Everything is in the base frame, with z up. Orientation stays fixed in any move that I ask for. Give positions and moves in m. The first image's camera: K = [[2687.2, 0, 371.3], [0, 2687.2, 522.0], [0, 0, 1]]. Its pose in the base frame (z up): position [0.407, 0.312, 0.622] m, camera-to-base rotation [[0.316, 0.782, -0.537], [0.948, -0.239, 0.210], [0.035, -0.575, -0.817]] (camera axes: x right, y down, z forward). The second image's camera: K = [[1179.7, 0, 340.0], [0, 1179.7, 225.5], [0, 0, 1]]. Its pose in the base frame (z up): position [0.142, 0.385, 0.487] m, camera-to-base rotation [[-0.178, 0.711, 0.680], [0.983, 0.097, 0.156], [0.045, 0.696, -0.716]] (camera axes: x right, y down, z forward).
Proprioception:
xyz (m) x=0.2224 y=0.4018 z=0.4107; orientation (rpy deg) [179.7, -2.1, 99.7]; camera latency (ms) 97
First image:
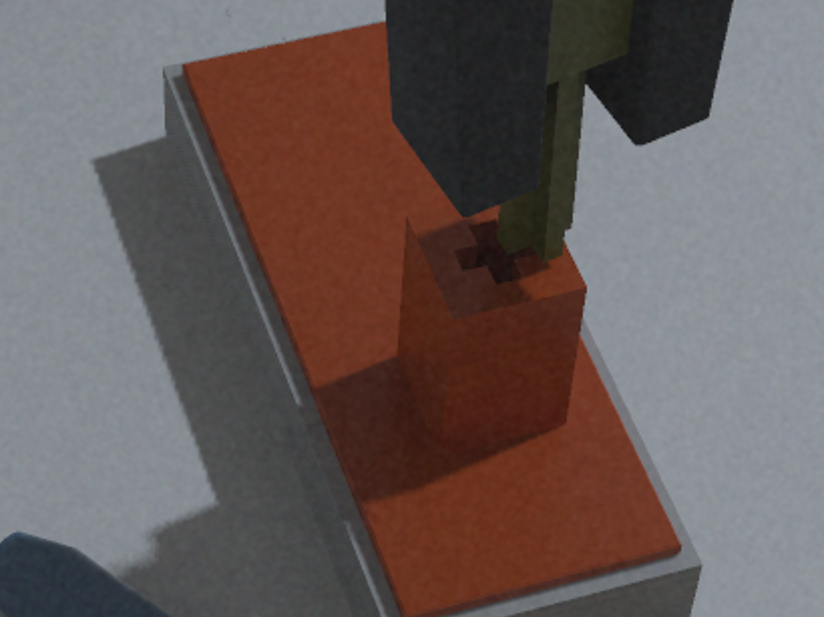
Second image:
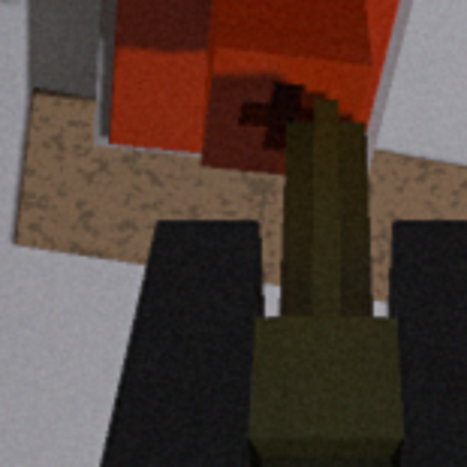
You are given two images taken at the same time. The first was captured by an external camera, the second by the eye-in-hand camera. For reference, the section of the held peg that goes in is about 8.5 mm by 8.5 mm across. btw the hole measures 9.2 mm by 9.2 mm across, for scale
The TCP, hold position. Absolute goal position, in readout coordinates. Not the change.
x=0.2224 y=0.4018 z=0.4107

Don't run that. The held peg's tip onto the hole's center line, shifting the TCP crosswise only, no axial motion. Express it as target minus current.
x=0.0000 y=-0.0046 z=0.0000
